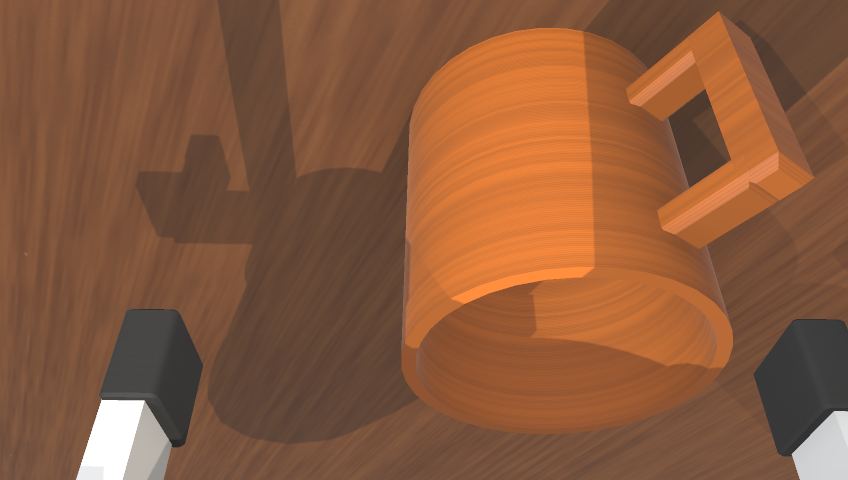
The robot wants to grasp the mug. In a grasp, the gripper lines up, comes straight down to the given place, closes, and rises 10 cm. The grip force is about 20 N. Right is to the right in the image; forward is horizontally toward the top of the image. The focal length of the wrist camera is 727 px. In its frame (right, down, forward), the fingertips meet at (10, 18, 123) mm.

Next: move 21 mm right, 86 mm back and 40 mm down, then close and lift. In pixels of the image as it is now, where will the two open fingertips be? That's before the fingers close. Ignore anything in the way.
(365, 377) and (695, 382)

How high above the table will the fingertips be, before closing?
63 mm

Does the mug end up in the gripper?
No

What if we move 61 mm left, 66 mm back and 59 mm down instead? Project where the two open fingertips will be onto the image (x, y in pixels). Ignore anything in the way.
(82, 280) and (417, 285)
